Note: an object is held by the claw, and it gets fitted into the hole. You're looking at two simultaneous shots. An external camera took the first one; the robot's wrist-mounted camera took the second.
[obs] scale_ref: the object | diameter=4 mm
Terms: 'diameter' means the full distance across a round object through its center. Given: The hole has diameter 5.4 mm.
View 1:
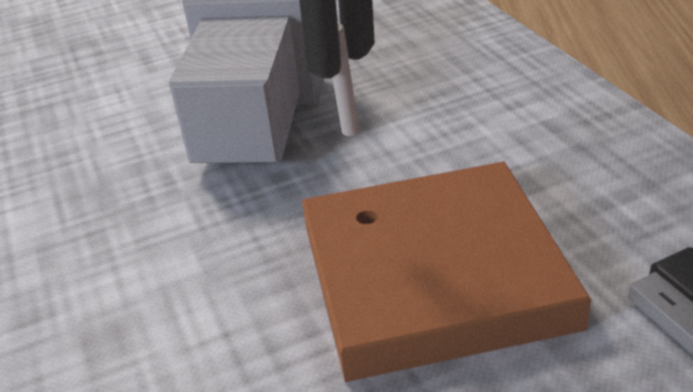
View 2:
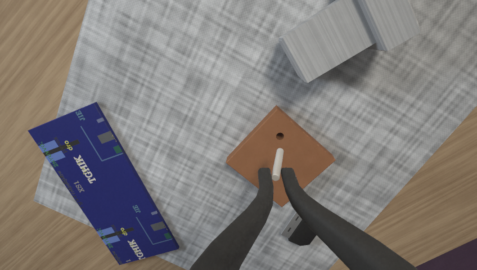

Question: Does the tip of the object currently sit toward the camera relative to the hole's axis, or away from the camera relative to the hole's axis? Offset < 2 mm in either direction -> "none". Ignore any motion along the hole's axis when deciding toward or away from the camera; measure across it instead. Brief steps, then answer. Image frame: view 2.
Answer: View 2: tip at (280, 150), hole at (280, 136)
View 1: tip at (350, 131), hole at (366, 217)
Let g be the gap along the axis, d the offset away from view 2's camera, and s the offset to the right in view 2
s ≈ -1.7 mm
In view 2 it looks 8.4 mm out along the axis: 0.36 g + 0.93 d + 0.01 s = 8.4
In view 1 it looks 20.1 mm out along the axis: 0.77 g - 0.28 d + 0.57 s = 20.1
Solving: g = 26.9 mm, d = -1.4 mm
Final answer: none
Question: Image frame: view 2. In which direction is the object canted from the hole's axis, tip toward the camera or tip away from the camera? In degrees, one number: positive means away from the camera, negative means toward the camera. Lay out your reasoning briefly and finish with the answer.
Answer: Tip at (280, 150)
20 mm back along its center line: (277, 168)
If it were straight, that would be at (283, 166)
The difference has a component of 1.0 px away from the camera
At about 1.74 px/mm, that's 1.0 / 1.74 = 0.6 mm
Its tail end leans asin(0.6 / 20) = 2° that way, so its tip points toward the camera
Final answer: -2
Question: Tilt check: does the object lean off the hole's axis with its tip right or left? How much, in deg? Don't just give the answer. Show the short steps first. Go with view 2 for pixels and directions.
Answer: Tip at (280, 150)
20 mm back along its center line: (277, 168)
If it were straight, that would be at (283, 166)
The difference has a component of 6.5 px left
At about 1.95 px/mm, that's 6.5 / 1.95 = 3.3 mm
Its tail end leans asin(3.3 / 20) = 9° that way, so its tip points right
Final answer: Right, 9°
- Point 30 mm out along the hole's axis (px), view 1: (358, 116)
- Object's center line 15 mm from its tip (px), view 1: (342, 80)
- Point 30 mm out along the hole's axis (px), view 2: (284, 154)
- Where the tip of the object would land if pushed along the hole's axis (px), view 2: (277, 135)
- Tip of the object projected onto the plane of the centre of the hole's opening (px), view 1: (359, 220)
